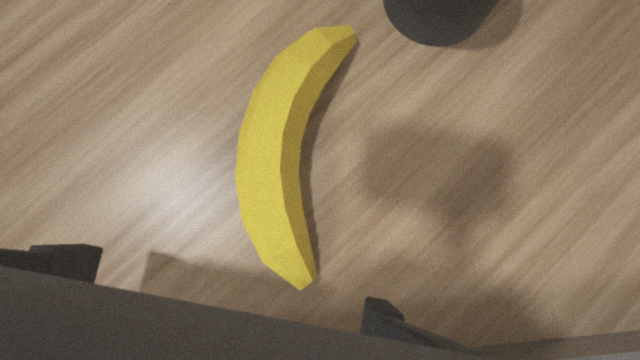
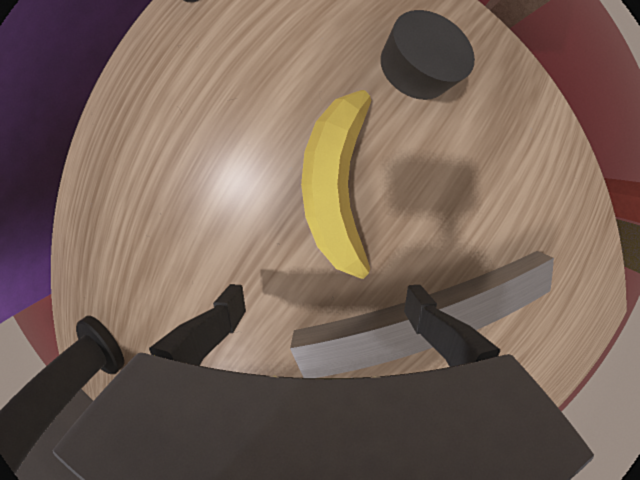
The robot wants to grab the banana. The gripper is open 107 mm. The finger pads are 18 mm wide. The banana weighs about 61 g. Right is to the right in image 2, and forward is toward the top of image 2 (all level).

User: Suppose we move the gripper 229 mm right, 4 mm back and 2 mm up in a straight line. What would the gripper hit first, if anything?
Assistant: Nothing
